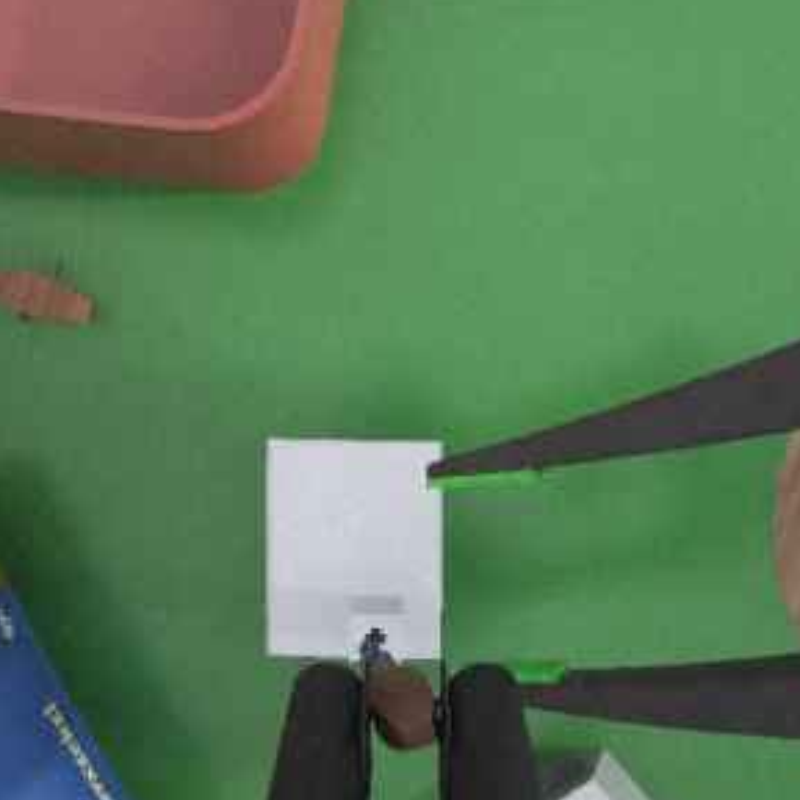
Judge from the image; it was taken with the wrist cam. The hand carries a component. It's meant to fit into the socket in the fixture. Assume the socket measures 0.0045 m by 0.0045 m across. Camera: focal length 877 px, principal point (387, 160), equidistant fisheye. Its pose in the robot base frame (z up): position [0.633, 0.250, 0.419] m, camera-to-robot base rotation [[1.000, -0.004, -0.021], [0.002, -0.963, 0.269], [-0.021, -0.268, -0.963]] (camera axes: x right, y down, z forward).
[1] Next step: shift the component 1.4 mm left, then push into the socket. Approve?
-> Not yet. That move goes the wrong way. Tilt the component's rear end 9° left and 4° away from the camera, pivoting on its tip. Roll it 15° clockwise, as seen from its rear end. Move the component 1.4 mm right. Then guide it straight in.
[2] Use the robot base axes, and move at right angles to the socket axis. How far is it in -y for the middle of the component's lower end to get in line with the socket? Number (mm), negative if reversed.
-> -0.1
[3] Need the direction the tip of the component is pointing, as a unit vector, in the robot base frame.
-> [-0.17, -0.04, -0.98]
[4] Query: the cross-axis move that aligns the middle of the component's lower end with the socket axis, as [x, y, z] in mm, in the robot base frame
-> [1.4, 0.1, 0.0]
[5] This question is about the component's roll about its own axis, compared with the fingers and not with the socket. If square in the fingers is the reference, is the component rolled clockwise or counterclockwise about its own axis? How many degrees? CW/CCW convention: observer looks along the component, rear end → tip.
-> Unclear from this view: somewhere between 19° clockwise and 20° counterclockwise. I'd look again from closer, or from another side.
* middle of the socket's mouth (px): (375, 638)
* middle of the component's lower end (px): (367, 647)
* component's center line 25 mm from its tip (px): (384, 677)
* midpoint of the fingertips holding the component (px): (405, 717)
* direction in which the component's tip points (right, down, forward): [-0.15, 0.30, 0.94]
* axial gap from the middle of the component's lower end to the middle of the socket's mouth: 7.2 mm
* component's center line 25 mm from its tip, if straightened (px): (362, 682)
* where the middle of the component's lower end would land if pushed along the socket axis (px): (369, 638)
